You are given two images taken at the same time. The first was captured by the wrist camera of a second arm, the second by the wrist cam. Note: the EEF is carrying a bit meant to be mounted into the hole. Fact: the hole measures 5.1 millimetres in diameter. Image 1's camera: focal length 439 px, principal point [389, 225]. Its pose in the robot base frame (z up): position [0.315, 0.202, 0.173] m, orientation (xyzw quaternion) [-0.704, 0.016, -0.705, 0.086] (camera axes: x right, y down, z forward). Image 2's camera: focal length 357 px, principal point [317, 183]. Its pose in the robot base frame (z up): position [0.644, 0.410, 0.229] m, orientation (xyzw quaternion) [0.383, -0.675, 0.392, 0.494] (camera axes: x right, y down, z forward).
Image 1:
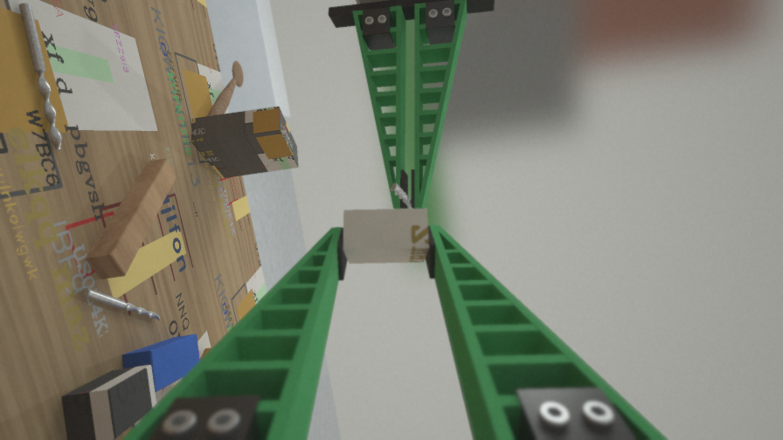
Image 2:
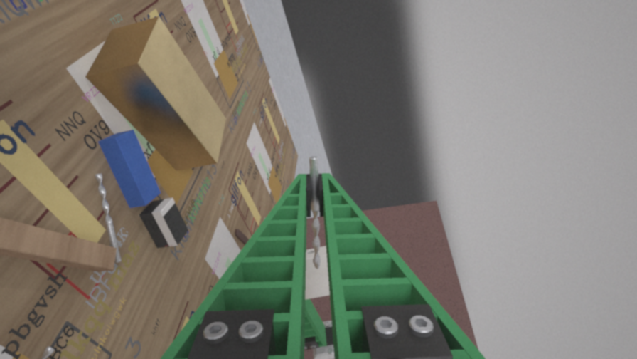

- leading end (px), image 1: [393, 187]
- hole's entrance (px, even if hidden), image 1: [381, 249]
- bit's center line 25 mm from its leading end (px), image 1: [402, 195]
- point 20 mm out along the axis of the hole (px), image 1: [382, 258]
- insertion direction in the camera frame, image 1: [0.00, -0.29, -0.96]
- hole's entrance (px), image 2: [310, 252]
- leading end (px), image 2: [316, 266]
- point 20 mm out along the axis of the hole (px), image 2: [303, 223]
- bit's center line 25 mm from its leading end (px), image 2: [315, 228]
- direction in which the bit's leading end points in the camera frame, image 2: [0.02, 0.93, 0.36]
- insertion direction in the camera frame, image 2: [0.23, 0.96, 0.18]
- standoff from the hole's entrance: 2.5 mm
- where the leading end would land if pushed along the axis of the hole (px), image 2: [317, 270]
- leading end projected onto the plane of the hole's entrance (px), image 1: [393, 185]
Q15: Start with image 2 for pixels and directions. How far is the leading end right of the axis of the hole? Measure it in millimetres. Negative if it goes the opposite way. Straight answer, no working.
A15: 1.4
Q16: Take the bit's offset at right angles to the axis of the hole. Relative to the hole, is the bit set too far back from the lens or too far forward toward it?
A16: Too far forward toward the lens, 32.3 mm.
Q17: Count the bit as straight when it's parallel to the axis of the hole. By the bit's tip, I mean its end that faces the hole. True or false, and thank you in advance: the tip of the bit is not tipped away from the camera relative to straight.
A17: False
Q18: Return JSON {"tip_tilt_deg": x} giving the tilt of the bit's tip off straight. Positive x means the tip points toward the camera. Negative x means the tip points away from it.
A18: {"tip_tilt_deg": -12}
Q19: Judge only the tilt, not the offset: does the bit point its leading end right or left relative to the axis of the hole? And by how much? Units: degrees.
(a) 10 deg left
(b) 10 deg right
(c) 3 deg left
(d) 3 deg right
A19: a
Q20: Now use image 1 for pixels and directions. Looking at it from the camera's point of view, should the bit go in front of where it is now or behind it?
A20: front
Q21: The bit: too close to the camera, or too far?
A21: Too far
